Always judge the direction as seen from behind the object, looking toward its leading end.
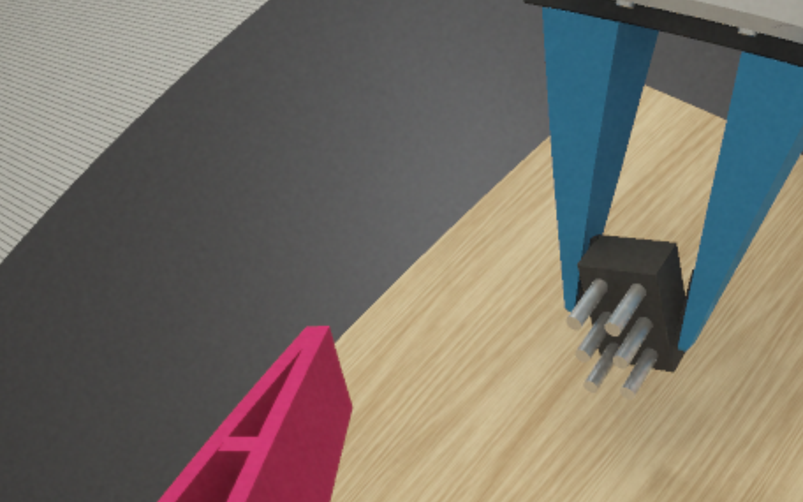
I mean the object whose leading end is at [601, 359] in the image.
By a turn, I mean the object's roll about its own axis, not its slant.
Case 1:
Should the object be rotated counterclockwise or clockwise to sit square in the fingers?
counterclockwise
